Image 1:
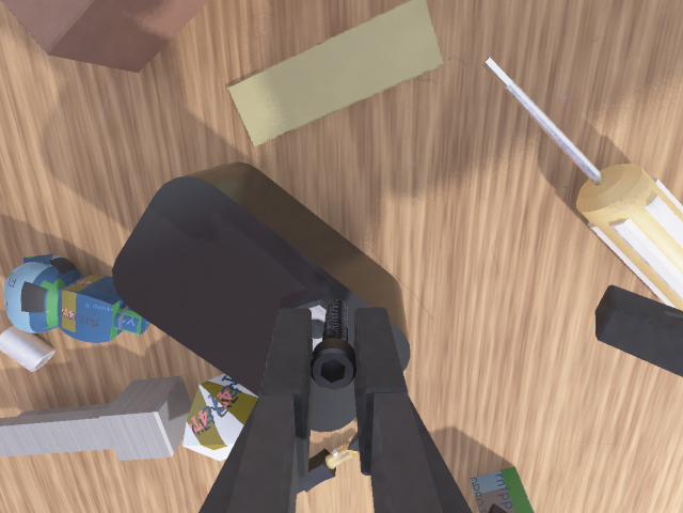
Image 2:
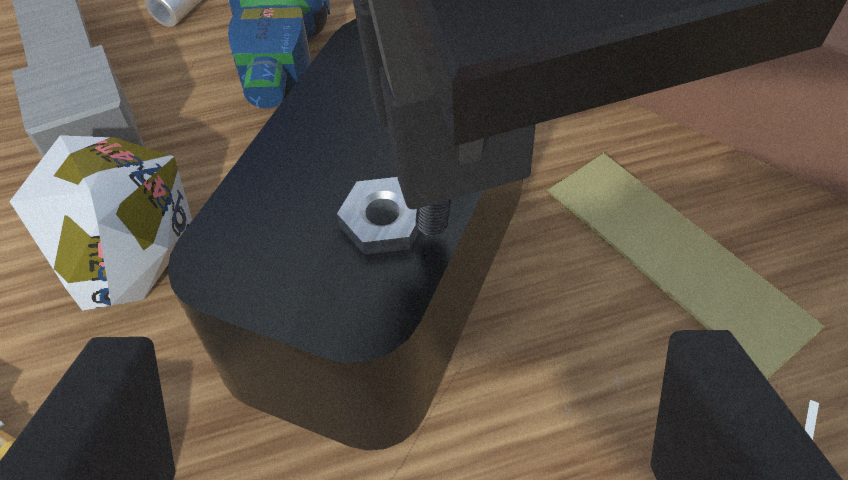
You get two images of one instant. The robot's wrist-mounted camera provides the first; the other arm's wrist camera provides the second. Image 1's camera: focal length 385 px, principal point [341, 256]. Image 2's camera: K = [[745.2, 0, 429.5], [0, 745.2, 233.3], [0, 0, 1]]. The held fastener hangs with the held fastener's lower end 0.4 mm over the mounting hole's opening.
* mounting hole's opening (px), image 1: [315, 330]
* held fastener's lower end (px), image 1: [337, 308]
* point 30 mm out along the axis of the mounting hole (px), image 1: [294, 403]
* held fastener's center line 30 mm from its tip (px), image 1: [333, 365]
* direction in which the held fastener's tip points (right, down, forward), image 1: [0.02, -0.26, 0.97]
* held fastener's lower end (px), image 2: [431, 223]
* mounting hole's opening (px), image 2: [382, 208]
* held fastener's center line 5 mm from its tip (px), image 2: [433, 207]
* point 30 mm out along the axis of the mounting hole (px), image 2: [368, 85]
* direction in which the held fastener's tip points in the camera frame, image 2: [-0.08, 0.56, 0.82]
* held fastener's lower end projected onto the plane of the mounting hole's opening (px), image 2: [431, 224]
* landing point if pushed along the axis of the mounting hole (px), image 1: [337, 307]
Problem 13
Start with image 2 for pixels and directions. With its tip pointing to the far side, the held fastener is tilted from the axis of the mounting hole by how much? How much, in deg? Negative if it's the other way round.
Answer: 3
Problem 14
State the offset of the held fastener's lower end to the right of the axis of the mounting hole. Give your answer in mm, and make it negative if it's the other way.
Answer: 9
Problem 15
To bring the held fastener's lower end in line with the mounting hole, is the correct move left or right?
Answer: left
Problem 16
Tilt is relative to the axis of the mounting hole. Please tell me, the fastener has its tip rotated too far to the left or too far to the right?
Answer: Too far to the left.
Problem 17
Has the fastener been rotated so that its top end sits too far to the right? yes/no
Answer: yes
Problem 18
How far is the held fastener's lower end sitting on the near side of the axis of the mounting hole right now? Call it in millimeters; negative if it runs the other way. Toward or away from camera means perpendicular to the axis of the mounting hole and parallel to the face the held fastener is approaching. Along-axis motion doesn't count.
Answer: 5
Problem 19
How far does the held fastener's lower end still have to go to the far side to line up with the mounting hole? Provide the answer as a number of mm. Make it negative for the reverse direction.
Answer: 5
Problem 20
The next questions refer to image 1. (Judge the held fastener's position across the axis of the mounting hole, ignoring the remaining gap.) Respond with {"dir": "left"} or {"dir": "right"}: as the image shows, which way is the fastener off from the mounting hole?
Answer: {"dir": "right"}
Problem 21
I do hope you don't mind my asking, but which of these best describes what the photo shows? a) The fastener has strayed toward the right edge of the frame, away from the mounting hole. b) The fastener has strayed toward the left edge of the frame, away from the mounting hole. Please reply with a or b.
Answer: a
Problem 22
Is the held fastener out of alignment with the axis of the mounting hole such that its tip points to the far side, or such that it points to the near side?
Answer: far side
